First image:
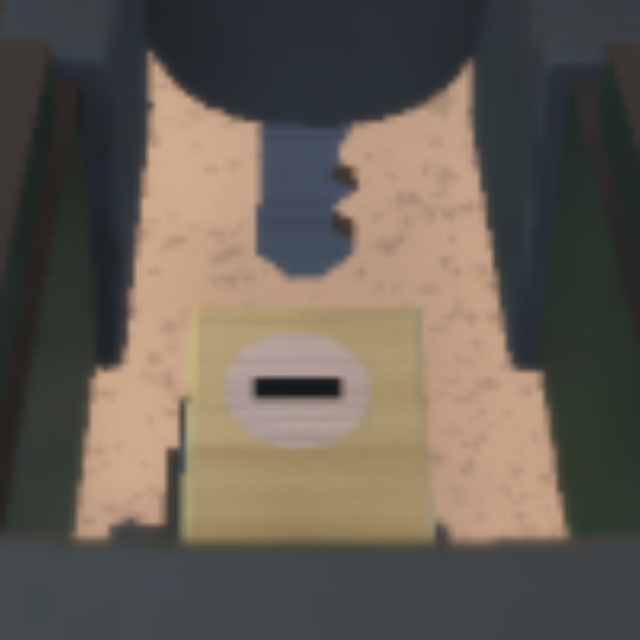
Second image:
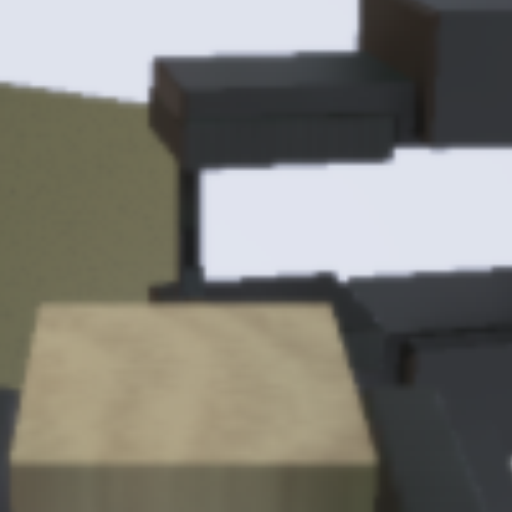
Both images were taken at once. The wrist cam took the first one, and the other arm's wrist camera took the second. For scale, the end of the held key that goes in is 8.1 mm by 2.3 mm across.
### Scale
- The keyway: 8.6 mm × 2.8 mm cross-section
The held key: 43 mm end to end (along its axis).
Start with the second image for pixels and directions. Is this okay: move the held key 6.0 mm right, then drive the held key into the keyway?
Not yet. That move goes the wrong way. Shift the held key 6.0 mm left. Then guide it straight in.
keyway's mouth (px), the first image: (297, 389)
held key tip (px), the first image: (305, 267)
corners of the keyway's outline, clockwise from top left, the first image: (252, 377), (341, 377), (342, 401), (252, 400)
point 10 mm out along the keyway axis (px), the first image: (299, 326)
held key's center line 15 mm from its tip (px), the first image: (309, 144)
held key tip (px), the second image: (194, 306)
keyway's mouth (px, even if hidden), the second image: (145, 391)
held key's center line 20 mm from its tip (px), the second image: (190, 252)
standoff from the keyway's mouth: 25.7 mm
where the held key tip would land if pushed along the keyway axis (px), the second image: (200, 393)
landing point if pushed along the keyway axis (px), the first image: (299, 439)
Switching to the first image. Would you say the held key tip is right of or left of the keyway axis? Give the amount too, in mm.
0.4 mm right
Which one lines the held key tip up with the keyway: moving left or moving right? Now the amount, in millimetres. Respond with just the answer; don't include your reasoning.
0.4 mm left
